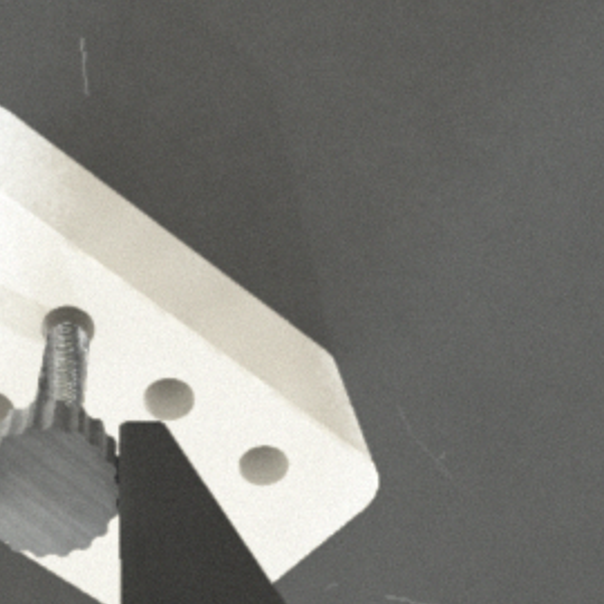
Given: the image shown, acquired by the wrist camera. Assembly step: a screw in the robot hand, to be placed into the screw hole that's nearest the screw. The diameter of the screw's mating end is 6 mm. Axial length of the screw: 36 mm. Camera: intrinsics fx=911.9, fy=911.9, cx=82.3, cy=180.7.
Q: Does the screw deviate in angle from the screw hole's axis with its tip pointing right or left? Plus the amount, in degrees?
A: right, 1°
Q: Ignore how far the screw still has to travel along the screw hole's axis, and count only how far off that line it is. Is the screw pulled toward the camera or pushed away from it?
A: pushed
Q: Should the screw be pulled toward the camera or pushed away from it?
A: pulled
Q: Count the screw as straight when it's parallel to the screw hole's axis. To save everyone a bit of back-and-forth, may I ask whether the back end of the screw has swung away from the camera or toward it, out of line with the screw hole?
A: Toward
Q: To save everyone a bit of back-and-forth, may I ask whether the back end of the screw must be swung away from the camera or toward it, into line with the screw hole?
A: Away
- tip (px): [67, 342]
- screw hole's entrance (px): [68, 329]
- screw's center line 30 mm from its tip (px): [51, 459]
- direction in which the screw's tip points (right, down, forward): [0.04, -0.23, 0.97]
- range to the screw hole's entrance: 12.6 cm
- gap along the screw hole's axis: 2 mm
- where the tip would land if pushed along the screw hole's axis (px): [68, 334]
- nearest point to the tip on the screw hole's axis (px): [67, 336]
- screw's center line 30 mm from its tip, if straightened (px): [53, 501]
